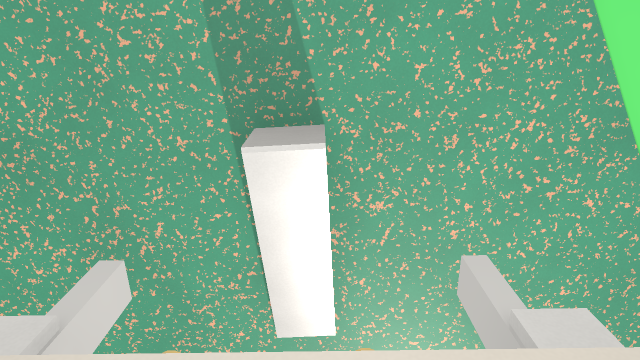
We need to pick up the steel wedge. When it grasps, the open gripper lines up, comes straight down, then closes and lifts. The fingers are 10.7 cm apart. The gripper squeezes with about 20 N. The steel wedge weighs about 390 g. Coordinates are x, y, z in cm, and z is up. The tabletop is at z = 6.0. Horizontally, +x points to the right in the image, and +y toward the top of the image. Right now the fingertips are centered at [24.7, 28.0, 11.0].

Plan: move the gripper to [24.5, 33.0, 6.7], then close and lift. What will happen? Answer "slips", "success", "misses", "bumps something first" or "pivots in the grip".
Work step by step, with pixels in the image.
Open fingertips: [152, 104] and [430, 99]
Their height above the table: 0.7 cm
Way in: clear.
Between the pads: nothing. They close 0.3 cm to the side of it.
Answer: misses

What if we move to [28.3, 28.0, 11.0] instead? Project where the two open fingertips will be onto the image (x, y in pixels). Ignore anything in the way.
[239, 278] and [569, 274]

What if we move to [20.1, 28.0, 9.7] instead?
[14, 258] and [315, 253]
